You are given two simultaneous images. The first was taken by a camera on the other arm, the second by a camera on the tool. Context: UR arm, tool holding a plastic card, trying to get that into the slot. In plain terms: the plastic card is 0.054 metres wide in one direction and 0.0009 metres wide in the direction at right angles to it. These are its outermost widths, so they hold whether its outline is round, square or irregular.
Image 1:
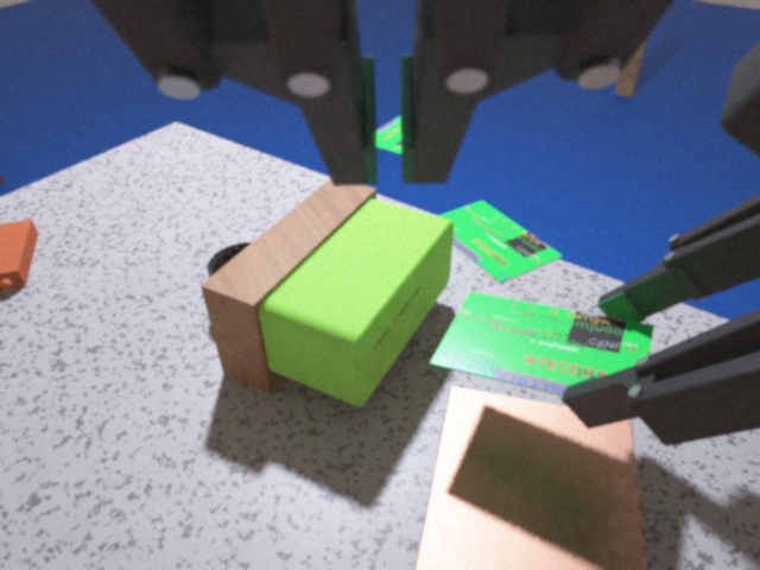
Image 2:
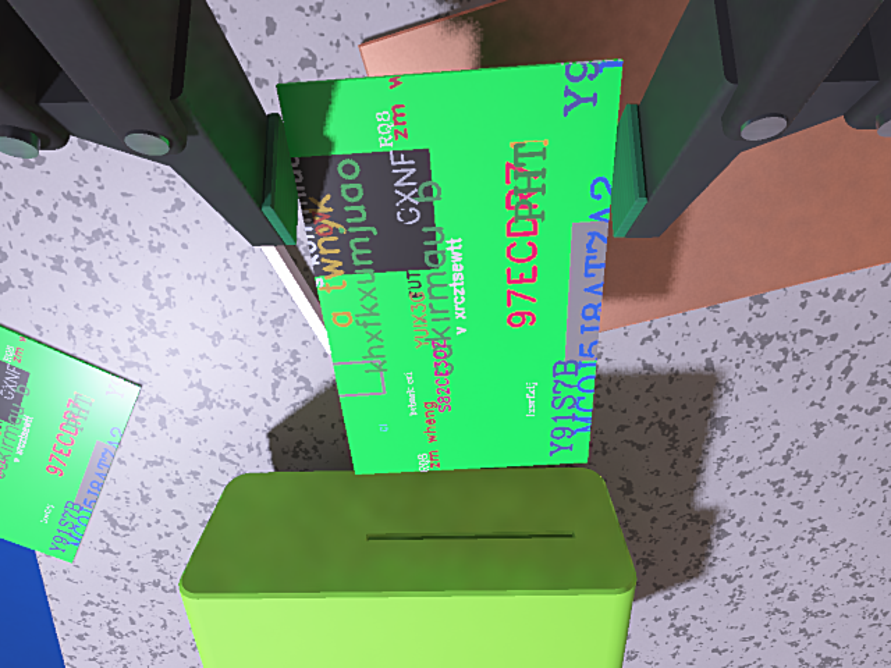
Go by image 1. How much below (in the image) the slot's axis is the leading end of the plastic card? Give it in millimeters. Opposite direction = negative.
-5
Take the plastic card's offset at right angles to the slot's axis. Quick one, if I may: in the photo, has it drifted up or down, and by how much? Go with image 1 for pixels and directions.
Up, 5 mm
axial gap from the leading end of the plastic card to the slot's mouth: 29 mm
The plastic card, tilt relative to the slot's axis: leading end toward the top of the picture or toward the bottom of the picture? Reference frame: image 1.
down
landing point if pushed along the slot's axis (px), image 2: (471, 558)
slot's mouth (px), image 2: (470, 535)
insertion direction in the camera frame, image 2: [0.03, 0.89, 0.46]
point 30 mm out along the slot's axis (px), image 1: (452, 337)
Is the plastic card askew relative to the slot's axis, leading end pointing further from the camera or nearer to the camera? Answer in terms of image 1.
further
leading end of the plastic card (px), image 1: (451, 325)
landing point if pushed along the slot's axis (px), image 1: (396, 307)
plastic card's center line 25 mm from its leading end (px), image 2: (465, 382)
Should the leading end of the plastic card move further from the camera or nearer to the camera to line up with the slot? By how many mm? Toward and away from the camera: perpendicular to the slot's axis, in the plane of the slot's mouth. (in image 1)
6 mm further
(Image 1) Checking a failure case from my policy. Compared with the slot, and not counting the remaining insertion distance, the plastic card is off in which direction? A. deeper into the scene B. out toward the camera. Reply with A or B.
B
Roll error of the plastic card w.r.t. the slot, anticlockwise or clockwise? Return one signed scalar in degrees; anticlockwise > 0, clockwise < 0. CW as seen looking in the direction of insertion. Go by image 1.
+1
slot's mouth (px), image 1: (397, 318)
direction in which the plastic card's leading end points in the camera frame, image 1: [-0.89, -0.17, 0.41]
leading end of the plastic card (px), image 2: (470, 467)
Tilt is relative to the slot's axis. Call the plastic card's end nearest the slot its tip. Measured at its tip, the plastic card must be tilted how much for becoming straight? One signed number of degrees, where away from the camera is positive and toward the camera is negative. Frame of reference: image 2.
-7°
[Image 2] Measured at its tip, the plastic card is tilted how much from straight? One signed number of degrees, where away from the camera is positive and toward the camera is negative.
+7°
